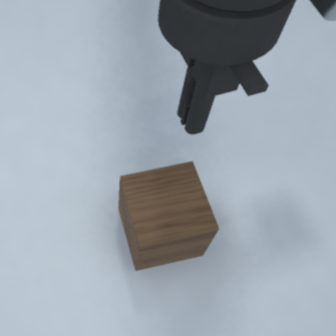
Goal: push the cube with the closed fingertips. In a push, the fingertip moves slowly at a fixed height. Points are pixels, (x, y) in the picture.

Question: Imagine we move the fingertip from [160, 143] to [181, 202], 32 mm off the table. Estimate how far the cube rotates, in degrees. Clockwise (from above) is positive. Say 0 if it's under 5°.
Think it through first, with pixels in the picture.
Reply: In the picture, it goes mostly down.
The center of mass is at [163, 217].
The push's line passes right of the center of mass.
Pushing down, right of the center of mass, turns it clockwise.
Answer: 31
